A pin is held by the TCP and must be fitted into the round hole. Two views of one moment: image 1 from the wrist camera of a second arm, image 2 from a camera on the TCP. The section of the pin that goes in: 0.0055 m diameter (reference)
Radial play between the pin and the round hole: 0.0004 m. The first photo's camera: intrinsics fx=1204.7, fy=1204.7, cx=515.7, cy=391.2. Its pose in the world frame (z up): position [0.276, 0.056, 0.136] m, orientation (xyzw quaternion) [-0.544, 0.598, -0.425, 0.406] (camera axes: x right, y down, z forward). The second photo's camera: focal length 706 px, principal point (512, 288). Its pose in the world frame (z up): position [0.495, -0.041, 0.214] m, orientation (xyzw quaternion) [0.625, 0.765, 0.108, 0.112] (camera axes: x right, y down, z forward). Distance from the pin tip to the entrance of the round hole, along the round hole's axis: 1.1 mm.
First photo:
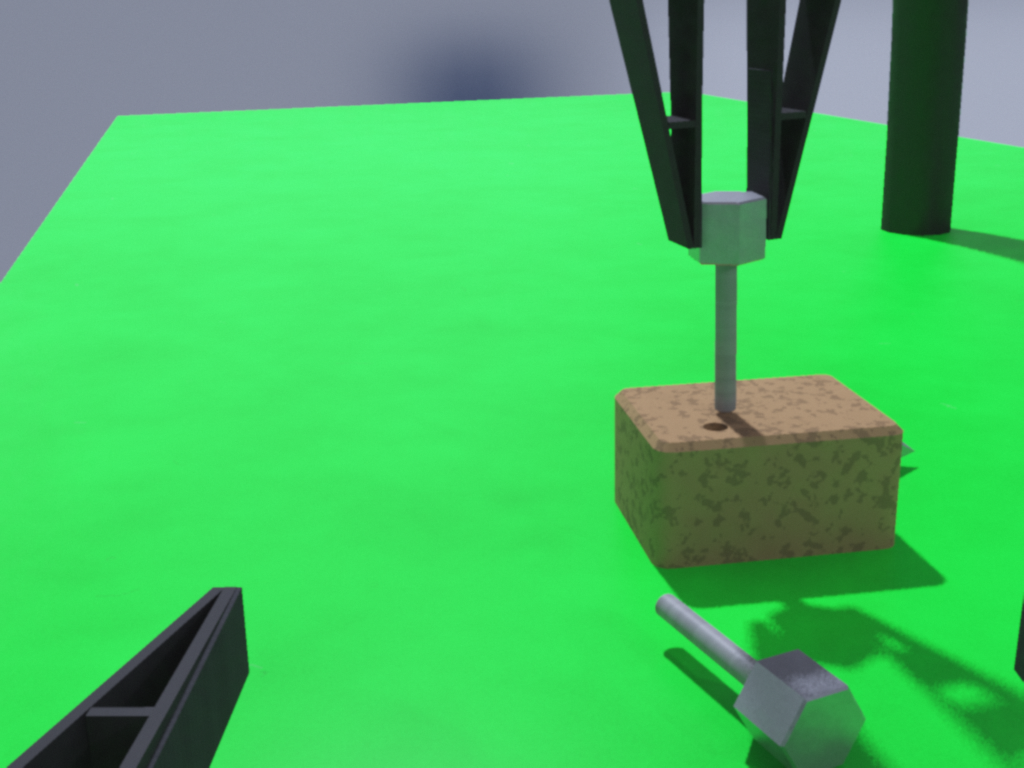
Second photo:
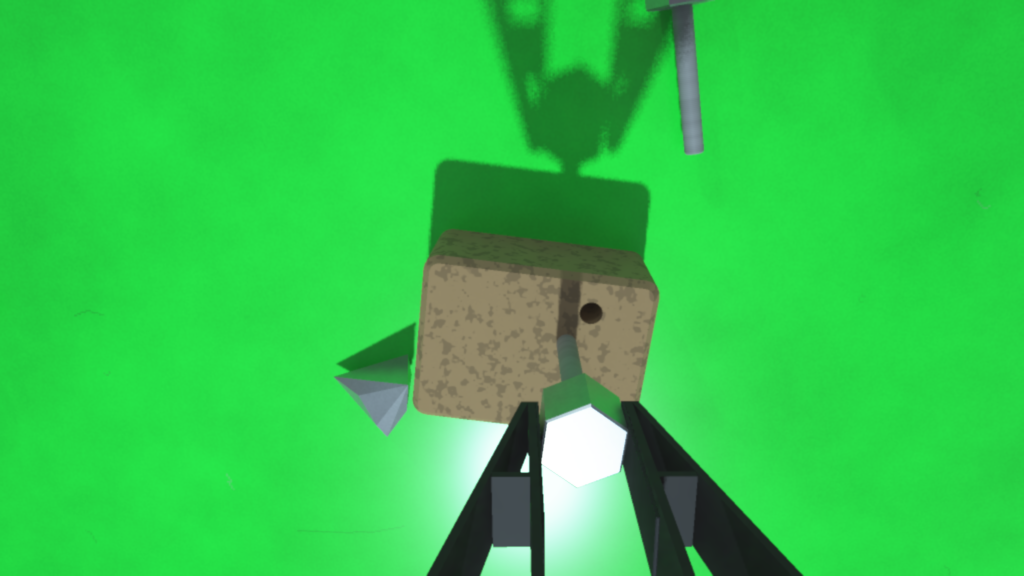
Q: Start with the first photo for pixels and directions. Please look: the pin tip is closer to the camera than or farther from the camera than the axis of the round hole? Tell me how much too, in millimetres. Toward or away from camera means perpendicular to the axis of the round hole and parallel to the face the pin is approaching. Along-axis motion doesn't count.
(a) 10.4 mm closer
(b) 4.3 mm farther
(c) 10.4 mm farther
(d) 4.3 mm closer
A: c
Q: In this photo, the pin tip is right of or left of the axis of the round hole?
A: Right
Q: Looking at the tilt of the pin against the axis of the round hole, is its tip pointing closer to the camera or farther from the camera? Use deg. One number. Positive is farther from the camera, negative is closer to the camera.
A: 1
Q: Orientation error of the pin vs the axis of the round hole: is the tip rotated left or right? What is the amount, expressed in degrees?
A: 1 deg right
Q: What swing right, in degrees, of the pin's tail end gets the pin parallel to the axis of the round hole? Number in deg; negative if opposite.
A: 1
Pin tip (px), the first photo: (725, 409)
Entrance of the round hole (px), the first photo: (715, 426)
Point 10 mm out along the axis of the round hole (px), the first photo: (716, 388)
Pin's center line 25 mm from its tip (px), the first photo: (725, 316)
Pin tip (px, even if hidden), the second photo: (566, 343)
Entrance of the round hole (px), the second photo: (591, 313)
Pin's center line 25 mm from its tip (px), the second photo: (572, 382)
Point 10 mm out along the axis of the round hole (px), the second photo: (593, 326)
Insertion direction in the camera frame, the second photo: [0.04, -0.31, 0.95]
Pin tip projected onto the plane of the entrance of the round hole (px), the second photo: (566, 341)
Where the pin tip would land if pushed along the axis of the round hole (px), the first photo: (725, 413)
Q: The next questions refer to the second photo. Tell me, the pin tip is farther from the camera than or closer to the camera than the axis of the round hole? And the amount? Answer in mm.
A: 7.2 mm farther
